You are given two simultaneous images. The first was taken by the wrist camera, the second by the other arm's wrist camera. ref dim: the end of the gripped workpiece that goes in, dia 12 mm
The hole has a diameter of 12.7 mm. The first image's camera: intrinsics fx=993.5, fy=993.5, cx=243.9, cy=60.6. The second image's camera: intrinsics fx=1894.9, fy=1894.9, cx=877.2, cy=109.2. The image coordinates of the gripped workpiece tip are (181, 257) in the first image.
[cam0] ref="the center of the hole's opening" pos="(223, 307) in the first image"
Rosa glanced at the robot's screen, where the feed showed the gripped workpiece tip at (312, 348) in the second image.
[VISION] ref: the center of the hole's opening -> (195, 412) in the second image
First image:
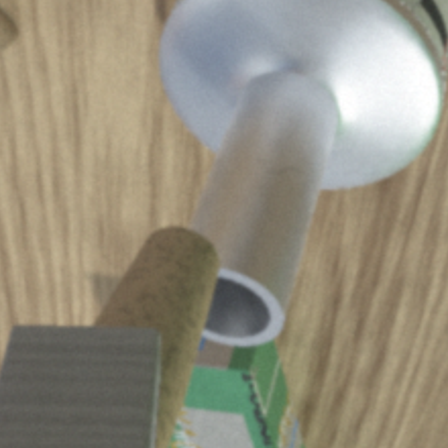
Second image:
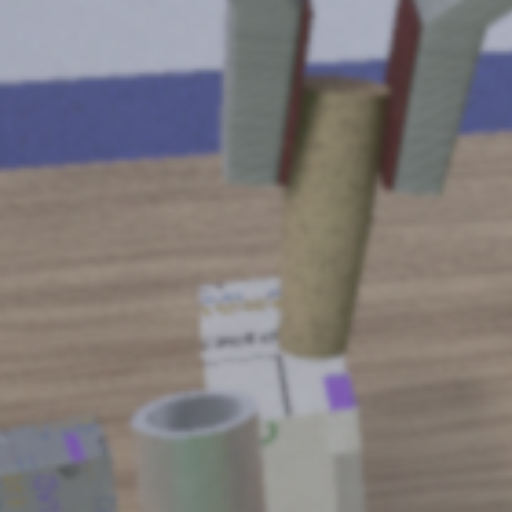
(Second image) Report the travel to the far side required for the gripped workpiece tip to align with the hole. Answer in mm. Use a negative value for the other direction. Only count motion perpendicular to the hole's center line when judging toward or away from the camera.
-4
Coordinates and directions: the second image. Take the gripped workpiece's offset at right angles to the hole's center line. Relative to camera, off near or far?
Far
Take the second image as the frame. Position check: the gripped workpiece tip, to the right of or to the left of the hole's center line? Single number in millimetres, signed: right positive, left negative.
16
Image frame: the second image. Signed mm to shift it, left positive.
16 mm
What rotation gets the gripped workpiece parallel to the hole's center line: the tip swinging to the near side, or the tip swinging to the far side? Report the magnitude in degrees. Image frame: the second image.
0°
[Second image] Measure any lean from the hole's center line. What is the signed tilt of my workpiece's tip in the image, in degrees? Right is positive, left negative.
-10°
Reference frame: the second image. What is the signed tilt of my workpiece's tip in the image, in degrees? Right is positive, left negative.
-10°
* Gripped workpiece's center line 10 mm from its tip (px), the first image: (155, 318)
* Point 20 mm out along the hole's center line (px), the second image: (182, 271)
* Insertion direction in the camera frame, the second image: [0.00, 0.97, 0.24]
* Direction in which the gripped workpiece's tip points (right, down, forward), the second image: [-0.16, 0.97, 0.18]
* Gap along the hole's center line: 6 mm
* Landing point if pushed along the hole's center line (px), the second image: (315, 386)
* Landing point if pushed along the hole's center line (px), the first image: (196, 221)
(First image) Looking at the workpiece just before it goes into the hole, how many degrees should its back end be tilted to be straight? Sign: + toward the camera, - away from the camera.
-10°
